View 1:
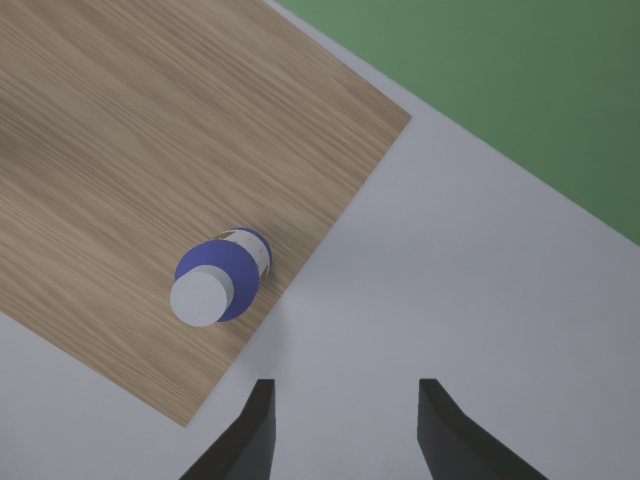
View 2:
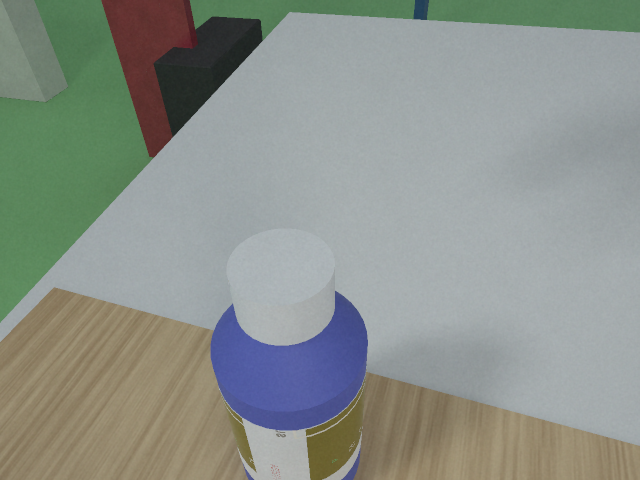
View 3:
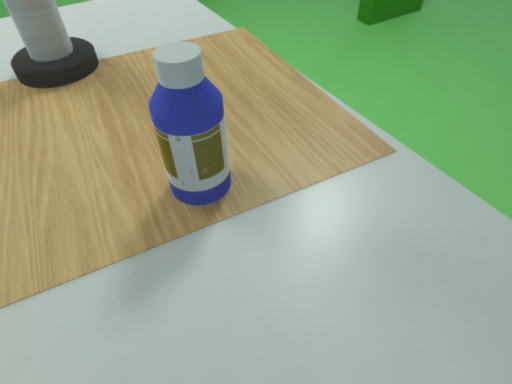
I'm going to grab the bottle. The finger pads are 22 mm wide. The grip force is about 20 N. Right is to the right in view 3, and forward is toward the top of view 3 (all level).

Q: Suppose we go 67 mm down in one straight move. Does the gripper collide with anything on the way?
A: No
